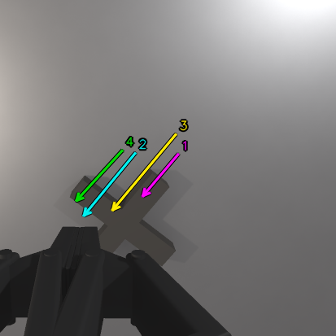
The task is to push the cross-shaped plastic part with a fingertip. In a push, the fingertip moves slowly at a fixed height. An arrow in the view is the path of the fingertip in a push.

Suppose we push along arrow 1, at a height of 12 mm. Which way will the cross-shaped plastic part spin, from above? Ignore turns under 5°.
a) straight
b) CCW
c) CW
a
